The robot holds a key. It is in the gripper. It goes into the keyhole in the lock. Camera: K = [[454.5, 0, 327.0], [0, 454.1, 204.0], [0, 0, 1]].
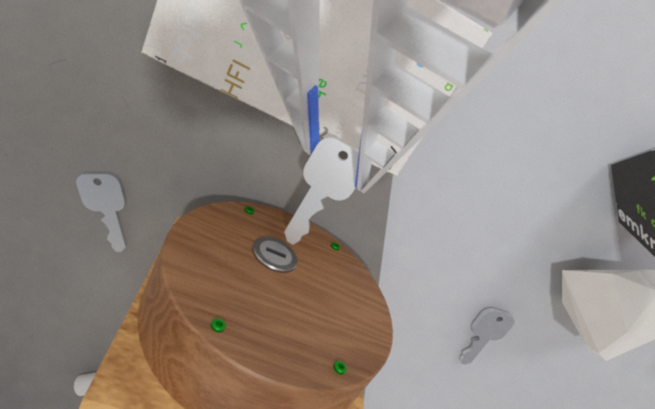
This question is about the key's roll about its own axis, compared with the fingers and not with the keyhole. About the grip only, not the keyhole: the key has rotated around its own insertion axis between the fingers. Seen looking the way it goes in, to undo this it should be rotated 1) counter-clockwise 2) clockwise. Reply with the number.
2
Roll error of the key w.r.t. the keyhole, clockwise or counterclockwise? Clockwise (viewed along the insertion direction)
clockwise
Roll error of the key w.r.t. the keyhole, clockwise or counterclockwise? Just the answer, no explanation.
clockwise
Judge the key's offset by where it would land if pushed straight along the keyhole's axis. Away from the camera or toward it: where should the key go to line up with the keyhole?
Away from it
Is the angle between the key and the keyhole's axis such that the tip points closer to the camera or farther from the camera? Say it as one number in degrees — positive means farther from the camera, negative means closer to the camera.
-9
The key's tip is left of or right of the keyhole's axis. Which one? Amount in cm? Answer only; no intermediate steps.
right, 0.30 cm
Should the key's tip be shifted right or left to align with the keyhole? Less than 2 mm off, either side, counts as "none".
left
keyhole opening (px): [276, 252]
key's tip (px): [290, 242]
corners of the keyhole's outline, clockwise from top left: [266, 246], [286, 254], [285, 258], [265, 250]
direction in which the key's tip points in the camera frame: [-0.50, 0.81, 0.30]
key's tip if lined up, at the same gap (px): [285, 236]
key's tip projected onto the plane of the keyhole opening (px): [280, 258]
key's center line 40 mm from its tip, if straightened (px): [336, 163]
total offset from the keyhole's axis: 0.36 cm
